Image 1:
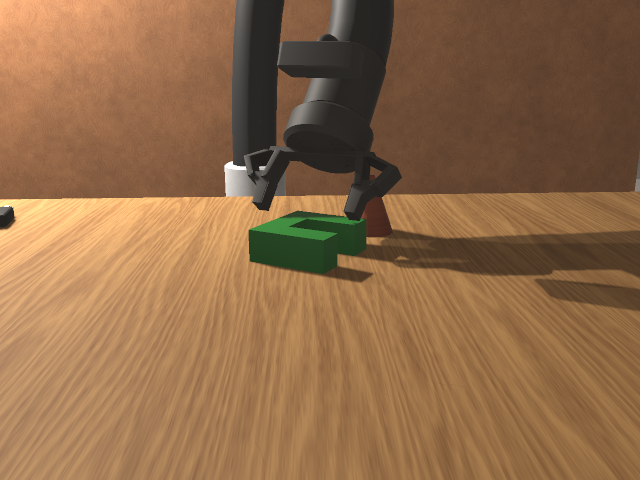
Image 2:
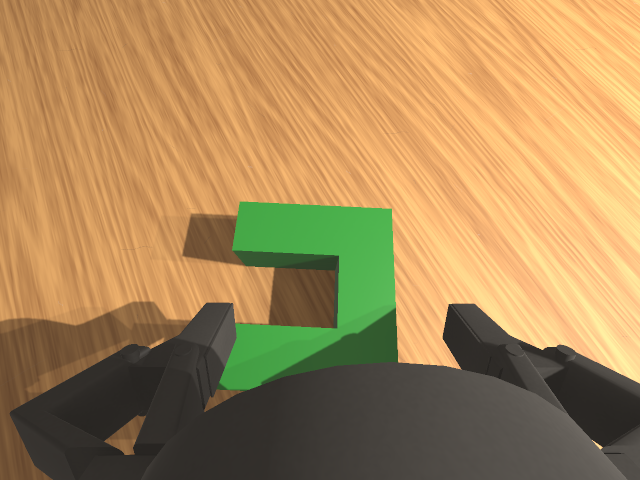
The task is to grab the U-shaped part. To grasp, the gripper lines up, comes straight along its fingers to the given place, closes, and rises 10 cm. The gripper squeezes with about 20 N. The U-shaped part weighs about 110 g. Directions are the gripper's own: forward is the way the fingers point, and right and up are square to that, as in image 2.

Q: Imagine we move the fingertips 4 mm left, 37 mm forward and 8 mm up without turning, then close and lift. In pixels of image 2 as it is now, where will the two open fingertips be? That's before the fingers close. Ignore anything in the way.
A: [245, 262] and [410, 263]

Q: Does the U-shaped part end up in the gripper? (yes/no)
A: no
